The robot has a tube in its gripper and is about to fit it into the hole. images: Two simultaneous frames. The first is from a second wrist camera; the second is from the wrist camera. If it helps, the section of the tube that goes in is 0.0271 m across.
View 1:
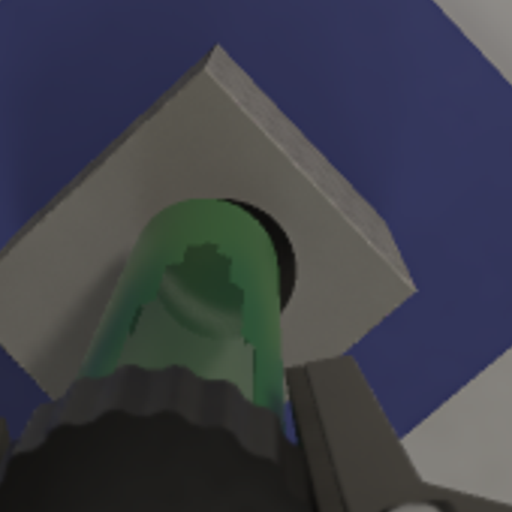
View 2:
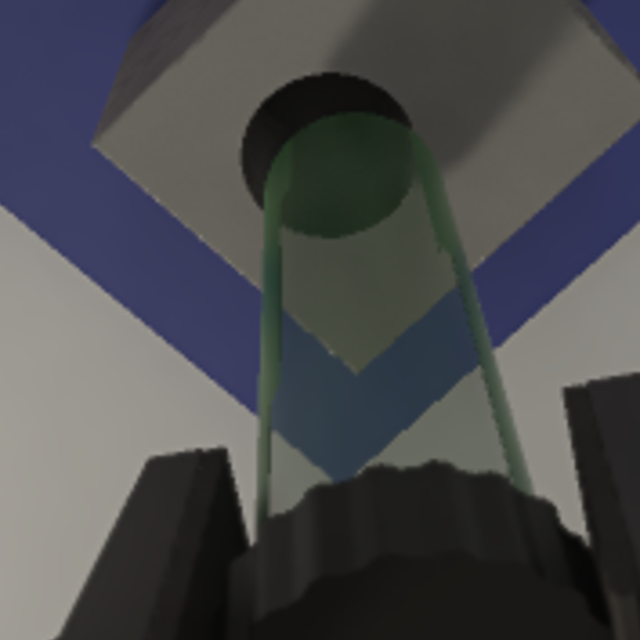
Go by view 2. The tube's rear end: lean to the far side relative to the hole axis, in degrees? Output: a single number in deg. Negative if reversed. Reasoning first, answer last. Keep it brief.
If it were straight, the tube would be seen about 23° from end-on
It's seen about 23° from end-on
Its rear end leans 23 - 23 = 0°
Answer: 0

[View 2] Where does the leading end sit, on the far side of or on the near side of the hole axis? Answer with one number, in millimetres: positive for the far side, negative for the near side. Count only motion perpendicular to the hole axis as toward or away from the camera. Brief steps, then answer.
View 2: leading end at (354, 194), hole at (329, 157)
View 1: leading end at (204, 268), hole at (223, 269)
Let g be the gap along the axis, d the offset away from view 2's camera, and s the offset to the right in view 2
s ≈ 3.1 mm
In view 2 it looks 6.0 mm out along the axis: 0.36 g + 0.93 d - 0.02 s = 6.0
In view 1 it looks 0.3 mm out along the axis: 0.27 g - 0.94 d + 0.19 s = 0.3
Solving: g = 9.2 mm, d = 3.0 mm
Answer: 3.0

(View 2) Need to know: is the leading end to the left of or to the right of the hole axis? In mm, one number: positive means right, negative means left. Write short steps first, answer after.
Leading end at (354, 194), hole at (329, 157)
Gap along the axis ≈ 9.1 mm
Pushed straight in, it lands at (351, 172)
Its miss has a component of 20.0 px right
Scale that way ≈ 6.37 px/mm
Offset = 20.0 / 6.37 = 3.1 mm
Answer: 3.1

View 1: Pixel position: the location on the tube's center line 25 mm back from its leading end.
(196, 310)

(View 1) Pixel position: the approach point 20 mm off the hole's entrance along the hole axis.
(220, 300)

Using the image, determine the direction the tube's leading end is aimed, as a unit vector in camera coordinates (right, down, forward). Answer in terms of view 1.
[0.09, -0.14, 0.99]

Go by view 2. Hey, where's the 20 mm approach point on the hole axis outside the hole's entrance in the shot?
(334, 207)

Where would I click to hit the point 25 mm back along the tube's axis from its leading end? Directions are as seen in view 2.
(363, 267)

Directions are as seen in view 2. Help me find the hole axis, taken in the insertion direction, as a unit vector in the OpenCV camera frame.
[-0.09, -0.32, 0.94]

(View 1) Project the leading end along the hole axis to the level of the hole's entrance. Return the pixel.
(206, 256)

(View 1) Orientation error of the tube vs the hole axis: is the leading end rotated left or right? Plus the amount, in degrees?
0 degrees
